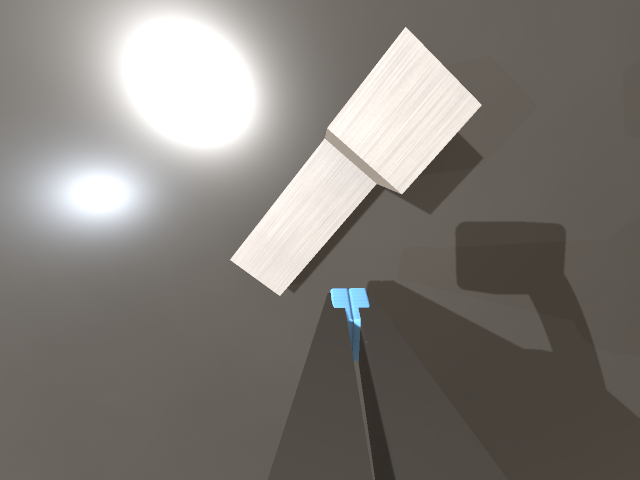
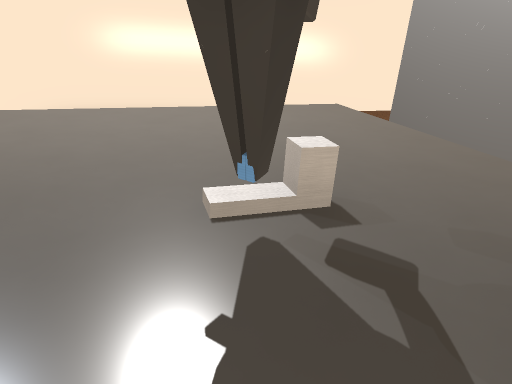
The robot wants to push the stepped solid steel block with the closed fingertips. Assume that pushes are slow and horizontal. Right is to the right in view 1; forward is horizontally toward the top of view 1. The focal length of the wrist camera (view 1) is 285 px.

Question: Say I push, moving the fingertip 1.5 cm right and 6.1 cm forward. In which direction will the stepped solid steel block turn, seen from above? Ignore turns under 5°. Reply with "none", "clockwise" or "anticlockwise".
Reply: anticlockwise

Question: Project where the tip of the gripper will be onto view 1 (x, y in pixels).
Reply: [396, 143]

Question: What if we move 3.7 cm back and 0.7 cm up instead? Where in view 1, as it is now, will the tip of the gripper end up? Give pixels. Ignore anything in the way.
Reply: [346, 397]

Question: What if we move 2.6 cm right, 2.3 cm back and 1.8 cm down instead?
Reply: [398, 331]

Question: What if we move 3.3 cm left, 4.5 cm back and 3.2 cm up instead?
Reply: [251, 478]

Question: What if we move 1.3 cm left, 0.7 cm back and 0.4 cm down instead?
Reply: [313, 317]

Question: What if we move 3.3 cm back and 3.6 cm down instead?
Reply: [339, 329]
